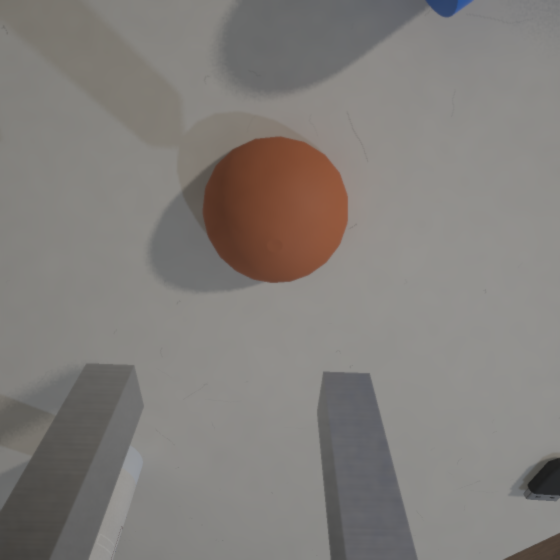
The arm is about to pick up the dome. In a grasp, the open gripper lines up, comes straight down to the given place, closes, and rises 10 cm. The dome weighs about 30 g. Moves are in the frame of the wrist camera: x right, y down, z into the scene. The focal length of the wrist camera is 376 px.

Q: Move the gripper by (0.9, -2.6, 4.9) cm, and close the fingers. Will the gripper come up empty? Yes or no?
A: Yes

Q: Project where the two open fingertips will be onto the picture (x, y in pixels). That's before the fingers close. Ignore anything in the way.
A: (205, 288) and (327, 292)

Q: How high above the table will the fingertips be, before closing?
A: 1.6 cm

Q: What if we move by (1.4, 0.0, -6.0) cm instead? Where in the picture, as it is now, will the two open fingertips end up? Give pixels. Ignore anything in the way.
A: (65, 531) and (487, 541)

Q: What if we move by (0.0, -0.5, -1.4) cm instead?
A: (117, 380) and (325, 387)

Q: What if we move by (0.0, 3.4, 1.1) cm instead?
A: (153, 486) and (316, 491)

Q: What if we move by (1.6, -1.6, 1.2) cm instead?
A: (205, 322) and (365, 328)
